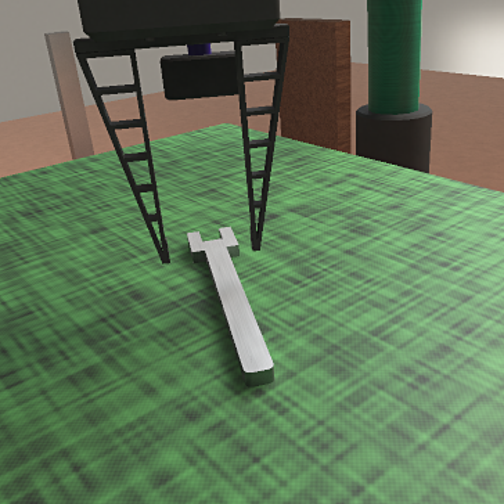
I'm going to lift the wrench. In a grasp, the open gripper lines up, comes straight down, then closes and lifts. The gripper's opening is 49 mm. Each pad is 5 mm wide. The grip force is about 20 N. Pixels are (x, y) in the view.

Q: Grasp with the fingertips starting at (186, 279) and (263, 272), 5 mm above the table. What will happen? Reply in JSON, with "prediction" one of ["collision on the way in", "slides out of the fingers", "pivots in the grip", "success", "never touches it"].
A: {"prediction": "success"}
